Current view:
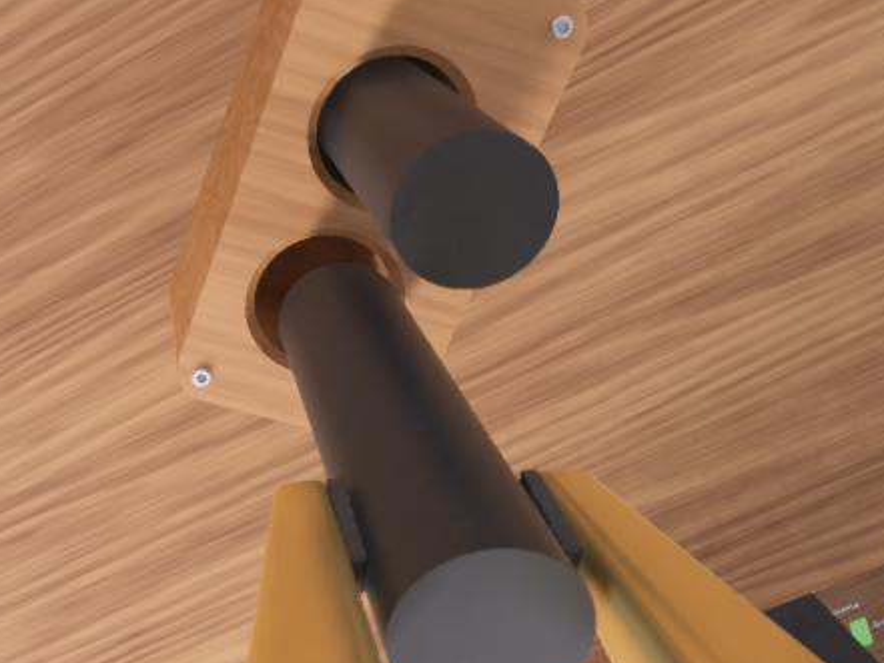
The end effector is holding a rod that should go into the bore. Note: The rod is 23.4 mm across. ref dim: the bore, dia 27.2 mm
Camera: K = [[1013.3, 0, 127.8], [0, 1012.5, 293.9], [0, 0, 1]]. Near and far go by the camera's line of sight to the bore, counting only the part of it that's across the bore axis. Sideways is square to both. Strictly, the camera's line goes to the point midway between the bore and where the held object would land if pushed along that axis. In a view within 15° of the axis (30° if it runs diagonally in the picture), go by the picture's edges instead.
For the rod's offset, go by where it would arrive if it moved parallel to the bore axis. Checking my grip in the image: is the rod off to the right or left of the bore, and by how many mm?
Right, 1.3 mm
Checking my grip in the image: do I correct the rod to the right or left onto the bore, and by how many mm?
Left, 1.3 mm
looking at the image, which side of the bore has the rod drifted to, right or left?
right
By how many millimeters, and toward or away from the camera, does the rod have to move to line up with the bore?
1.6 mm toward the camera.
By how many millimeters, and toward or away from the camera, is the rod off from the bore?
1.6 mm away from the camera.
